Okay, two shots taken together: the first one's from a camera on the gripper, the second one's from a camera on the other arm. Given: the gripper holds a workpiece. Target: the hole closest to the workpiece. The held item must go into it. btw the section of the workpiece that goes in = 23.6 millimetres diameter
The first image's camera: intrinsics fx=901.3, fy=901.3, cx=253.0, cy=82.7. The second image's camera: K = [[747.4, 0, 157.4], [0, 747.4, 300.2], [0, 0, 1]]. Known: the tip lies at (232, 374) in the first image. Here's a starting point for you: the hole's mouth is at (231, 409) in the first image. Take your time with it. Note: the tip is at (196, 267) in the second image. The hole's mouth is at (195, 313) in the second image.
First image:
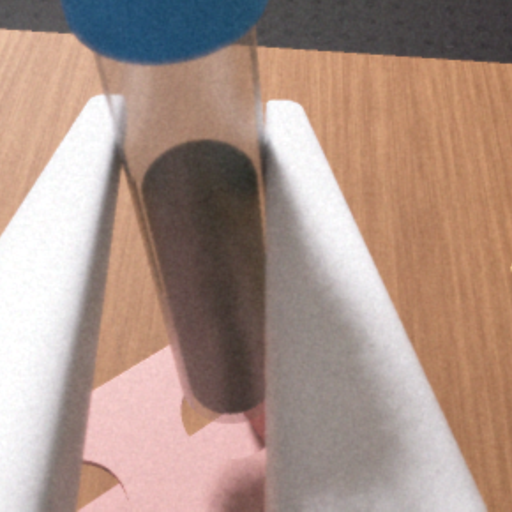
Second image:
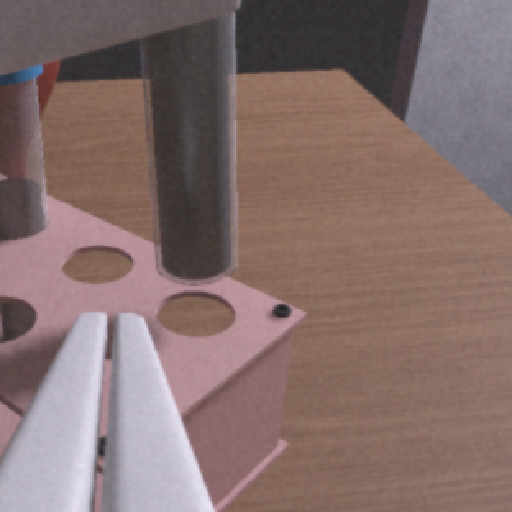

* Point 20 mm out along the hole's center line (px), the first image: (234, 364)
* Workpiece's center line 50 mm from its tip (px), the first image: (210, 247)
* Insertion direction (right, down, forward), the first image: [-0.04, 0.74, 0.68]
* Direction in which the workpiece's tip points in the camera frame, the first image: [0.07, 0.70, 0.71]
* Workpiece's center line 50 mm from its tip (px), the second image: (189, 94)
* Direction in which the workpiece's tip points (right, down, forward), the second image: [0.06, 0.87, 0.49]
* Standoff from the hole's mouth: 16 mm
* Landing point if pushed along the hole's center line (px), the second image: (195, 312)
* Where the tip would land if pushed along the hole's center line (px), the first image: (230, 409)

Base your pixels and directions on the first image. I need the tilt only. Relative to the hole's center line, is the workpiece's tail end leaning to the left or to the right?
Left

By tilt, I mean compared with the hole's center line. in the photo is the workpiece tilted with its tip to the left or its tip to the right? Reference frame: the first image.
right

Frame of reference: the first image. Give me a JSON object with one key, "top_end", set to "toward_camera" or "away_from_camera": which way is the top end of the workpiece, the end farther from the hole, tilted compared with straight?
{"top_end": "toward_camera"}

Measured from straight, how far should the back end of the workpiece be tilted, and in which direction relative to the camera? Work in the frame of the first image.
3°, away from the camera

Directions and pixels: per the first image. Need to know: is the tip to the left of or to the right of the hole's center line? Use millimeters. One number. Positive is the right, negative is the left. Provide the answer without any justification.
0

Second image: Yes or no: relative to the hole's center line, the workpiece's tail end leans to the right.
No

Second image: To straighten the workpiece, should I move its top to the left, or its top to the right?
Top to the right
